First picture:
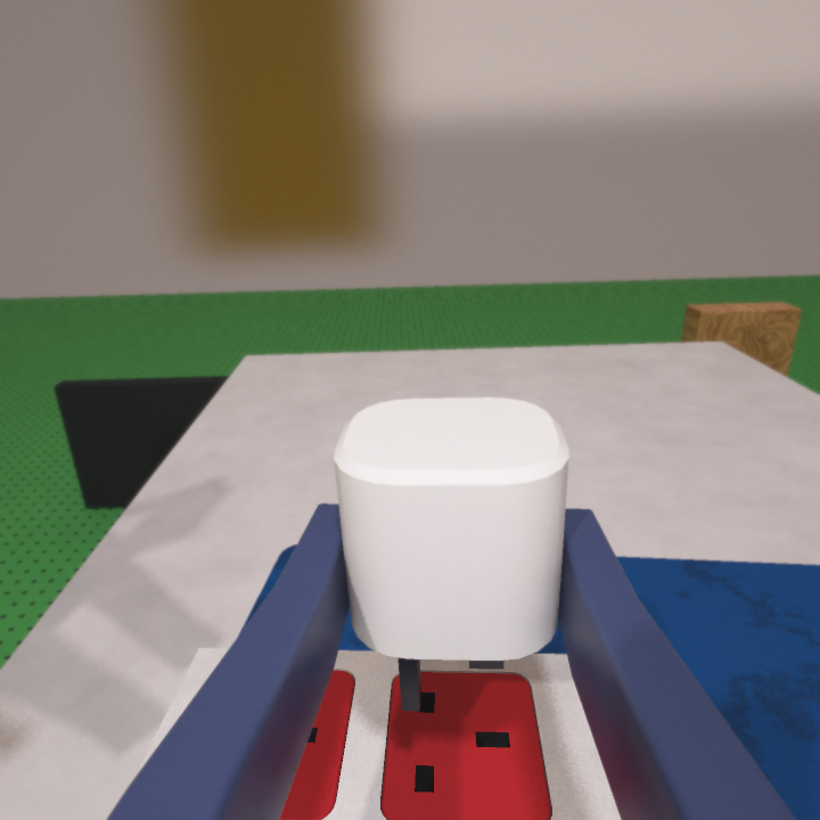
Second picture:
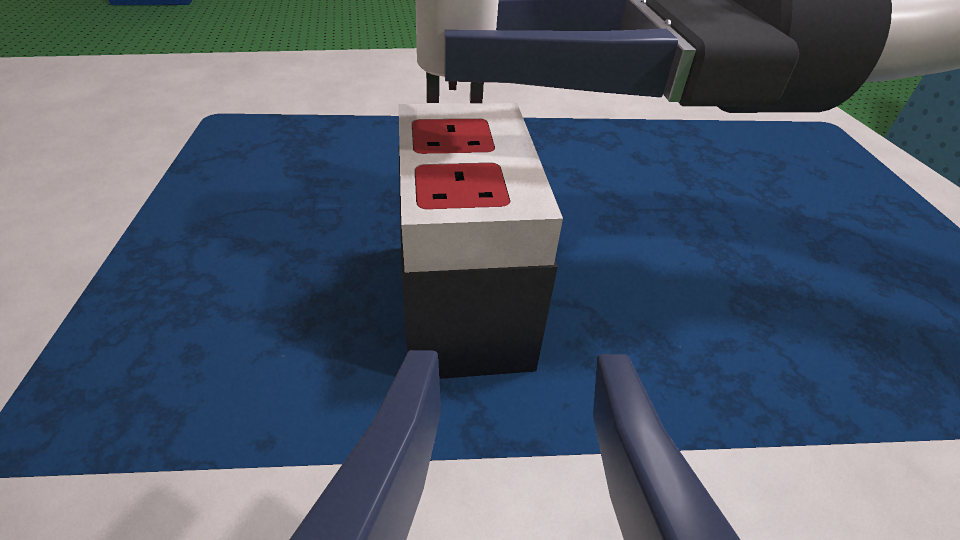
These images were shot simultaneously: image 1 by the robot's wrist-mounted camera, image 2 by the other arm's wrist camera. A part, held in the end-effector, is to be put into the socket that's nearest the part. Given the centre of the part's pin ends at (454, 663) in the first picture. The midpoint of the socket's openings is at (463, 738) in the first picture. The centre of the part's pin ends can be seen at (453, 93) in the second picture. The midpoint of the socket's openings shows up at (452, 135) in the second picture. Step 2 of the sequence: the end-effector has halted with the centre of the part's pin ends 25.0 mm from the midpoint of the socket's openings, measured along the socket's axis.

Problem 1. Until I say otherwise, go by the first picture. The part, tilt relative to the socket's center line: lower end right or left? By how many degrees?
Right, 1°

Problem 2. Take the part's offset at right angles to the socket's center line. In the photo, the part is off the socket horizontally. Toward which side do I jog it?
The right side

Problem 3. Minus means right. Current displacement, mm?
2.2 mm
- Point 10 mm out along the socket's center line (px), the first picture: (463, 709)
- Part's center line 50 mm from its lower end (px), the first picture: (450, 479)
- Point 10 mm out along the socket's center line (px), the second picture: (452, 118)
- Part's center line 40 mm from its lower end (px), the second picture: (455, 12)
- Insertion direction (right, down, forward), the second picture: [-0.05, 0.73, 0.68]
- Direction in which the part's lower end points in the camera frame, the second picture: [-0.06, 0.72, 0.69]
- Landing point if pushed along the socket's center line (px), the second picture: (452, 137)
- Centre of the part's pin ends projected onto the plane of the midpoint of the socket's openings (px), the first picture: (454, 738)

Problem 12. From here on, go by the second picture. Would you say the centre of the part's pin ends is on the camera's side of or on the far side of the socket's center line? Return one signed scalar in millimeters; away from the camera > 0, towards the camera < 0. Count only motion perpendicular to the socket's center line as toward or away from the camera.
-2.2

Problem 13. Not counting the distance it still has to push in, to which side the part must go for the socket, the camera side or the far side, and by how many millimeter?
To the far side, 2.2 mm.
